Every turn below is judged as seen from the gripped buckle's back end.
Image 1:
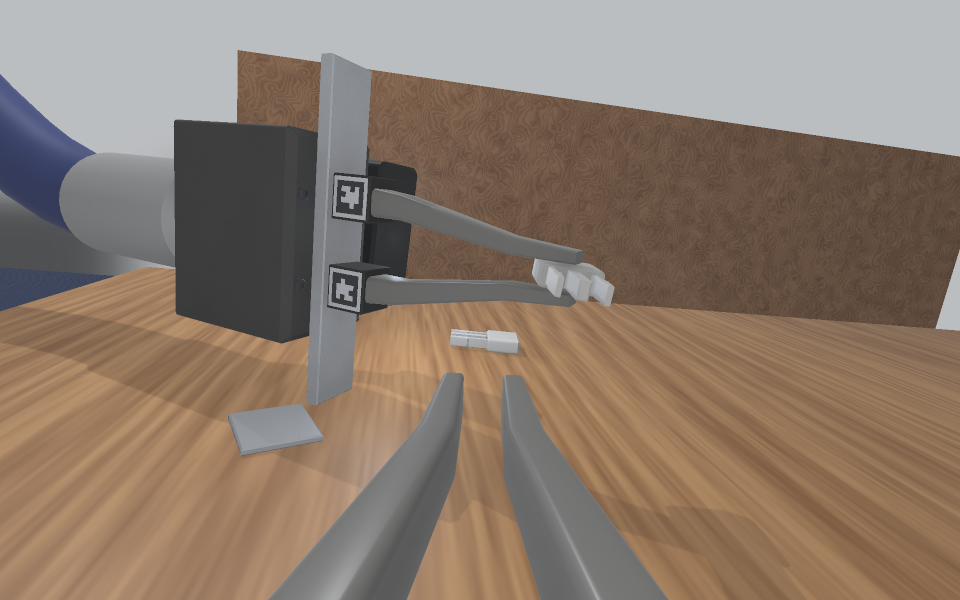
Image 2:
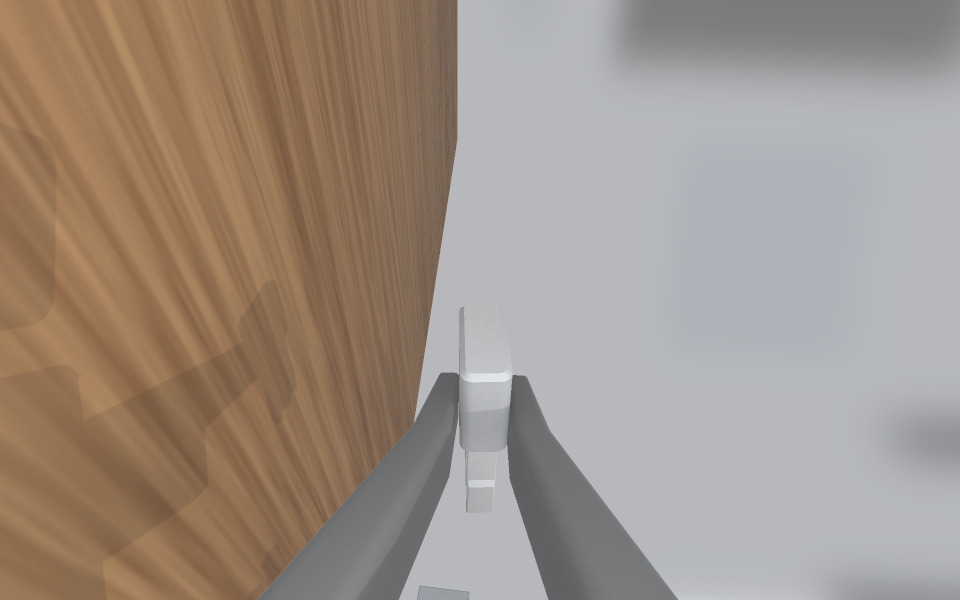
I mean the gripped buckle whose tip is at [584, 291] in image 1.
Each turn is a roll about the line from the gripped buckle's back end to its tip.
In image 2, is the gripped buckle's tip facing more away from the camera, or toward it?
Away

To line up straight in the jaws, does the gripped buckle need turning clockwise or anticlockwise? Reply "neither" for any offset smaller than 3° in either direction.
Clockwise

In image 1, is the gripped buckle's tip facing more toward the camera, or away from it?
Toward
